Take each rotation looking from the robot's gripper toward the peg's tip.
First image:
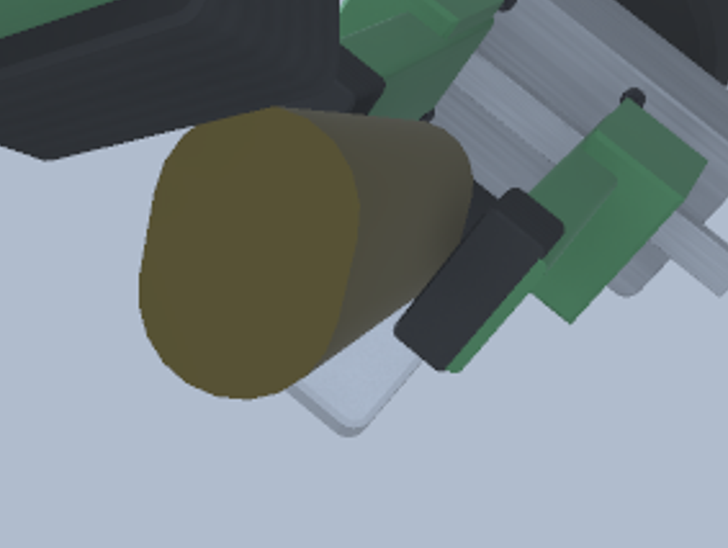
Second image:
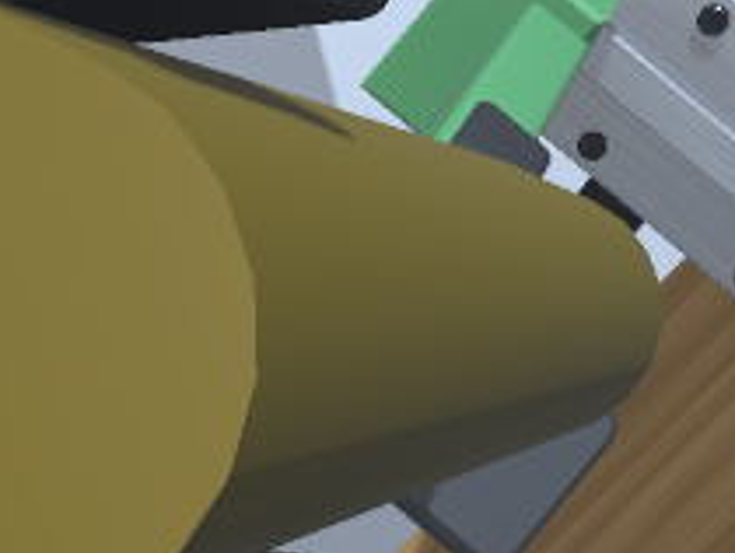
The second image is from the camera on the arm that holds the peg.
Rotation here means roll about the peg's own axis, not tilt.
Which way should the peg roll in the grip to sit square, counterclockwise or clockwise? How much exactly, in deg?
counterclockwise, 25°
